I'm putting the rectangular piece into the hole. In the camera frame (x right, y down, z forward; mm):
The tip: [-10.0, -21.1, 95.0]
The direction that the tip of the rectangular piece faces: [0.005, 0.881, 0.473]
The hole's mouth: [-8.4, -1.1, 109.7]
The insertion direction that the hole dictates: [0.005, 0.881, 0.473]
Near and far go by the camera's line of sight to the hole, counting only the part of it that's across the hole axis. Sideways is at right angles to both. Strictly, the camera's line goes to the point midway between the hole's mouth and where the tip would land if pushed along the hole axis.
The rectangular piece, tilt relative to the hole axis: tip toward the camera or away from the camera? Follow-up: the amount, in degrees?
0 degrees

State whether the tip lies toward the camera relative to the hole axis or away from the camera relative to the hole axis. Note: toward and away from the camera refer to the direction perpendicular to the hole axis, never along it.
Toward

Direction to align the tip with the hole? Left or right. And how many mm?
Right, 1.8 mm
